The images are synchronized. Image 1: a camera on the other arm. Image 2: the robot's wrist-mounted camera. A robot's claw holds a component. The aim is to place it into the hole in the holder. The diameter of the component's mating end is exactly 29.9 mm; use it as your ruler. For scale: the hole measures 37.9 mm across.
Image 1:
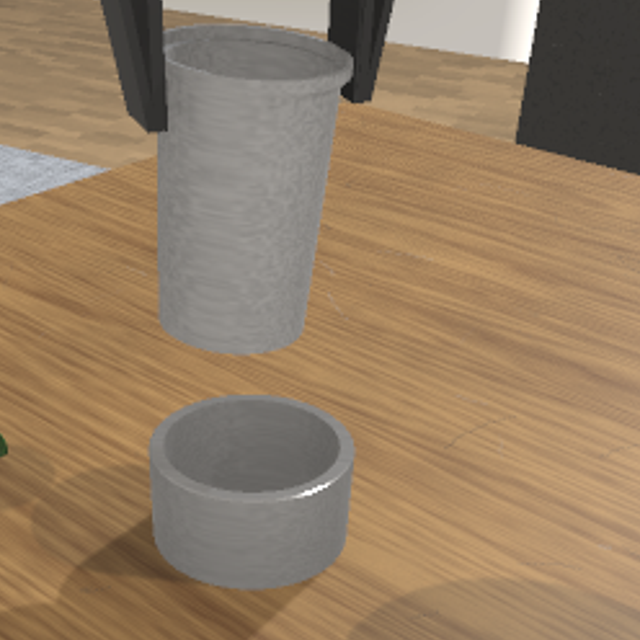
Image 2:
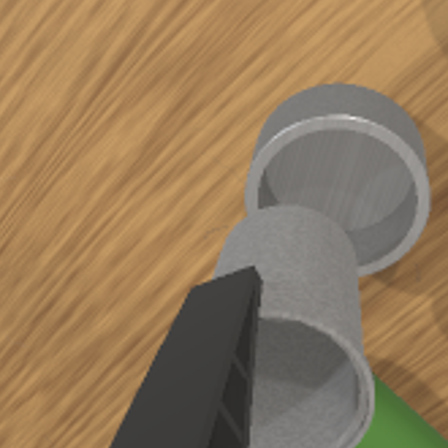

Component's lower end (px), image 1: (231, 319)
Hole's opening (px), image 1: (251, 443)
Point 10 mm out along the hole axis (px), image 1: (252, 400)
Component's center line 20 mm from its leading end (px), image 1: (238, 219)
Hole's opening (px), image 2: (337, 201)
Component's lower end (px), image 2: (288, 267)
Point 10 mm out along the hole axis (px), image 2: (336, 222)
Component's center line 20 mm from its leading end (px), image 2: (282, 314)
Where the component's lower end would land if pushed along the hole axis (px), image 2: (295, 217)
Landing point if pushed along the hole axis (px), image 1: (230, 419)
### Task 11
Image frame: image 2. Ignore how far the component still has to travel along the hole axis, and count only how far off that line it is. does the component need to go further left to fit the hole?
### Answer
no
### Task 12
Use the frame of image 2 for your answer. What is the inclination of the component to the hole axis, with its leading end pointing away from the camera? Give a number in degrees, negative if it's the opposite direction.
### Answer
4
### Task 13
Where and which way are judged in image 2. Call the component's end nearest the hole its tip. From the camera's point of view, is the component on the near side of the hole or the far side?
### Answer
The far side.
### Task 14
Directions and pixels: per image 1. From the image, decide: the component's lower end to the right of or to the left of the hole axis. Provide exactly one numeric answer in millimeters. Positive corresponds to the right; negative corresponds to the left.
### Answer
-5
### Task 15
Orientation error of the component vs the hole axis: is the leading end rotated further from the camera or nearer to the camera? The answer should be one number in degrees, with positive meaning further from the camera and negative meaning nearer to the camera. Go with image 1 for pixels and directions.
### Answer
1
